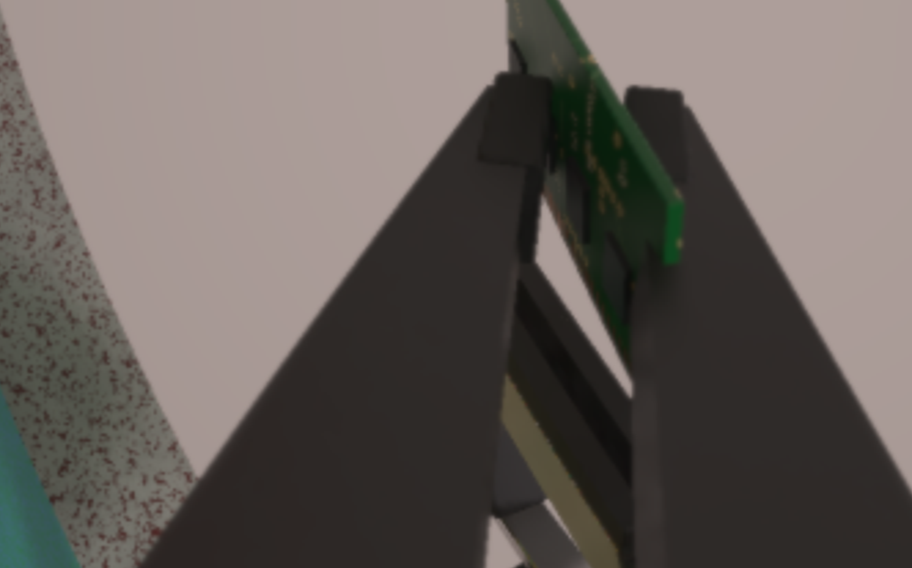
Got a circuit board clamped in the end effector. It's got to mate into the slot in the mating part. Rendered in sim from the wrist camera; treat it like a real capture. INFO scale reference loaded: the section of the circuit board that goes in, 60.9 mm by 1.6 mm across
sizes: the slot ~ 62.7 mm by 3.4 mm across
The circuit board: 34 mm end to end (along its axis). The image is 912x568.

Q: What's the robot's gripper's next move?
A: Turn the circuit board 9° counterclockwise, as seen from its tail end. Shift the circuit board 5.7 mm left and 3.3 mm towards the camera. Then slide it straight in.
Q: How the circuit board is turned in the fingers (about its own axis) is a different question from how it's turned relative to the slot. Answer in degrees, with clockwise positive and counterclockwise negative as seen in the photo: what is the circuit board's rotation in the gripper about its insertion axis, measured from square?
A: -20°
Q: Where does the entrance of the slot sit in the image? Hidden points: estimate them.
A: [534, 322]
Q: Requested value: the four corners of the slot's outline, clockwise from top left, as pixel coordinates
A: [442, 193], [462, 187], [660, 485], [635, 496]
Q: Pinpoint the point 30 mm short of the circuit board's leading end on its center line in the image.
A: [574, 67]
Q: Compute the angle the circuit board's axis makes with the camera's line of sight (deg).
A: 46°
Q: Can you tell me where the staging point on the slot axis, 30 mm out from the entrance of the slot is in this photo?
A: [527, 154]
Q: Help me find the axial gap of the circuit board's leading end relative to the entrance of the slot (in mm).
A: 10.2 mm
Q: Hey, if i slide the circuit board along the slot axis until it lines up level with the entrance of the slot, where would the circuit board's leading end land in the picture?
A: [575, 304]
